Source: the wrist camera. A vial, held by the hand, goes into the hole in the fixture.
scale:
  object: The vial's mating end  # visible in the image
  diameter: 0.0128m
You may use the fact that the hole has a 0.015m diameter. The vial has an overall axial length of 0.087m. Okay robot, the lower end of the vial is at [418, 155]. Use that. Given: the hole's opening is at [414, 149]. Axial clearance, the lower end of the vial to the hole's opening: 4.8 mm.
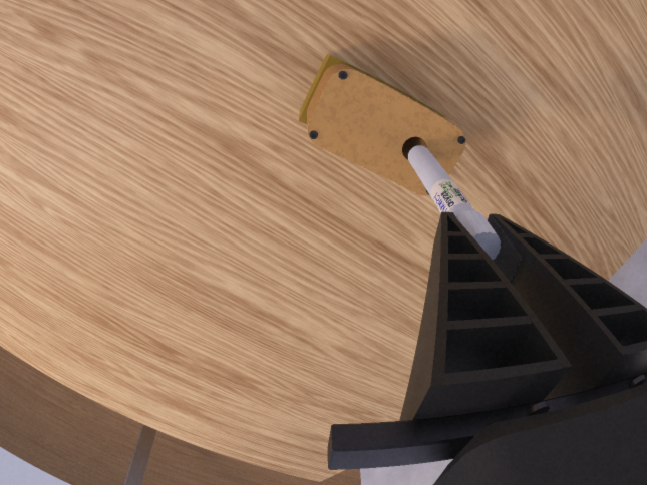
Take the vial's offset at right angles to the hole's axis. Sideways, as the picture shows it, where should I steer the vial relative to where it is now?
Further left
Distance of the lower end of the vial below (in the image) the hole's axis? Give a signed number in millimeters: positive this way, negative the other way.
2
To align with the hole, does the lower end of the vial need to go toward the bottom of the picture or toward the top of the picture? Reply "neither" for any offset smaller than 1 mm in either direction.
up
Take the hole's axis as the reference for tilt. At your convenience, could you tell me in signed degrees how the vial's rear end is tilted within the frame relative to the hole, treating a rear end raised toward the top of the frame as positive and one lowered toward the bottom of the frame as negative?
-4°
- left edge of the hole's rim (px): [402, 148]
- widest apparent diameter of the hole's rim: 26 px
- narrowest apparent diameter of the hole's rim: 24 px
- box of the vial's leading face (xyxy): [408, 146, 428, 164]
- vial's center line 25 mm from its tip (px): [432, 174]
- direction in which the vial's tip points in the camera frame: [0.01, -0.61, 0.79]
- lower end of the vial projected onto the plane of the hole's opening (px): [416, 153]
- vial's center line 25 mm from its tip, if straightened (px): [432, 171]
